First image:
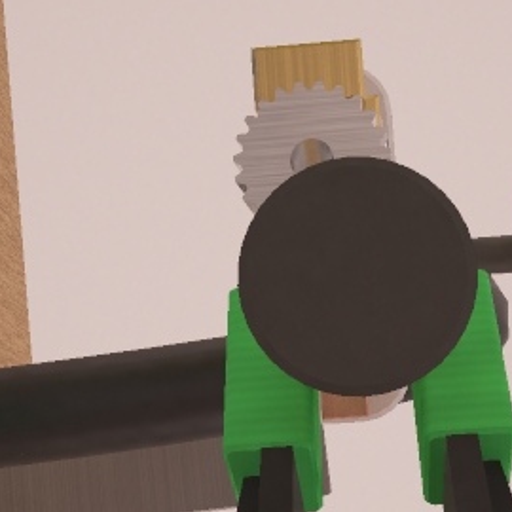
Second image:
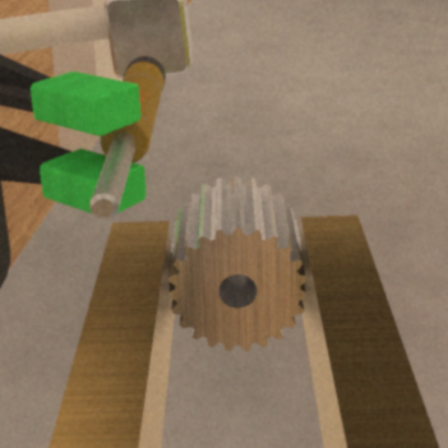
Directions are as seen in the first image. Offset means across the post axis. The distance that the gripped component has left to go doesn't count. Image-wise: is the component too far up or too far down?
Too far up

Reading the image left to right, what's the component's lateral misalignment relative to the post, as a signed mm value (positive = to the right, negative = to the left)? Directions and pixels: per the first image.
-7.9 mm

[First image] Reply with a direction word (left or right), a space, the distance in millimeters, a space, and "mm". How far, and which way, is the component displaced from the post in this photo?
left 7.9 mm

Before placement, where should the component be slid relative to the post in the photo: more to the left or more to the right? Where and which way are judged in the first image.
It should be slid more to the right.
